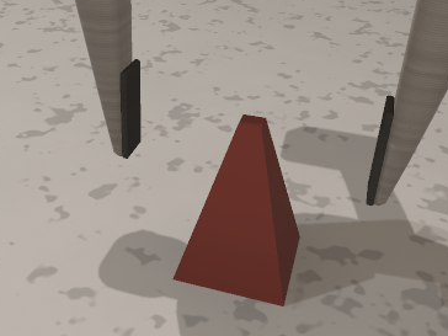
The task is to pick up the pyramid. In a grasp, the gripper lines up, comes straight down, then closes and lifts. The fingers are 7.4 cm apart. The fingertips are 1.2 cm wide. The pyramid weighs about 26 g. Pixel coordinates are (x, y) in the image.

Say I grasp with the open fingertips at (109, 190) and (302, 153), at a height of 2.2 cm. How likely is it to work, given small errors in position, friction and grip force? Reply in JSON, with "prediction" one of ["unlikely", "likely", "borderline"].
{"prediction": "unlikely"}
